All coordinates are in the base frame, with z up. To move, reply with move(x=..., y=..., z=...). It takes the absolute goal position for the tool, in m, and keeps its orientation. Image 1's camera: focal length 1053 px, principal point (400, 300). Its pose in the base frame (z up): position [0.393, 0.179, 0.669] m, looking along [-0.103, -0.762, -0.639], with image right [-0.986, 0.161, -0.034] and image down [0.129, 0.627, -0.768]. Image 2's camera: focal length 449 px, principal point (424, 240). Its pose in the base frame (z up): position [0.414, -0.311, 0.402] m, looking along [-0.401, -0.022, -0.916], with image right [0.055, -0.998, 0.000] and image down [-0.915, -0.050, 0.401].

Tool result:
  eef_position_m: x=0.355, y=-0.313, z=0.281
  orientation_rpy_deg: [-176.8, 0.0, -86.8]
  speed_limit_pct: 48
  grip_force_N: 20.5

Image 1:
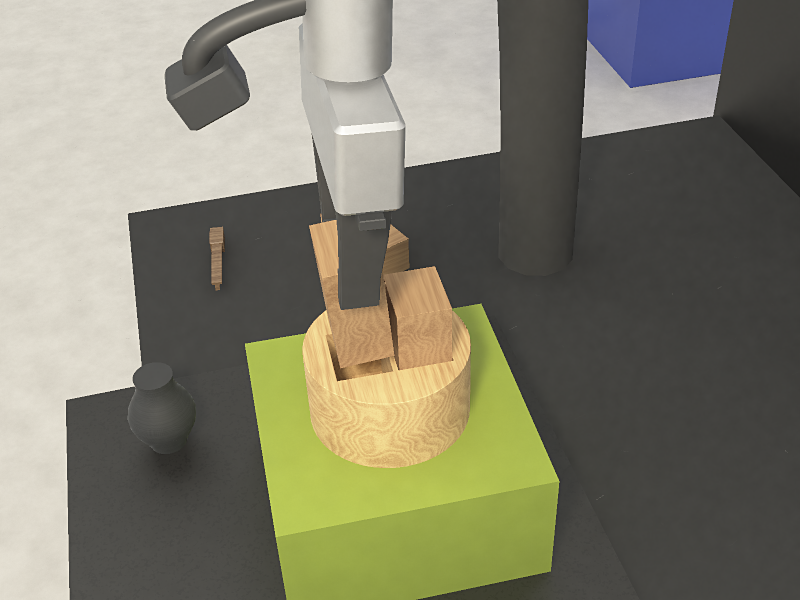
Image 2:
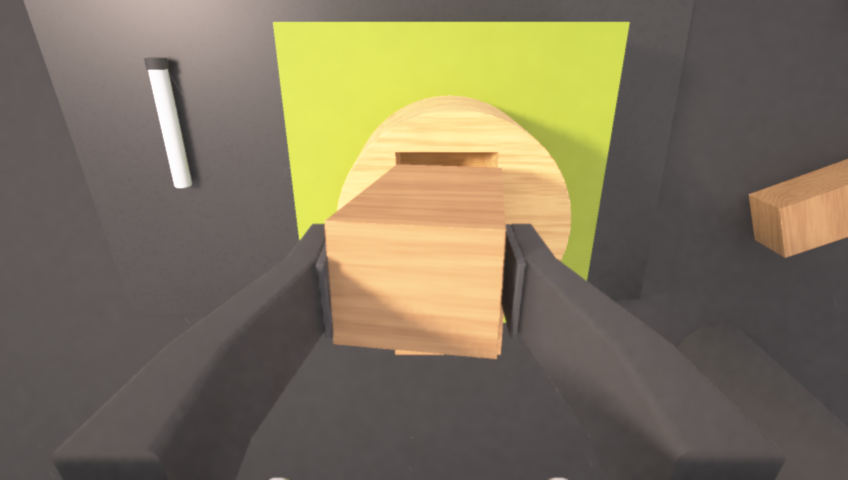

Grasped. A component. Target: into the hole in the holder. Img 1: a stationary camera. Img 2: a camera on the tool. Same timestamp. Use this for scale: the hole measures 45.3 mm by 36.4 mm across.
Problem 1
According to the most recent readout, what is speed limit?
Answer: 48%

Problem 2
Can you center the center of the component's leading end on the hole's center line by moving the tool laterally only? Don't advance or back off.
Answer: move(x=0.357, y=-0.313, z=0.281)
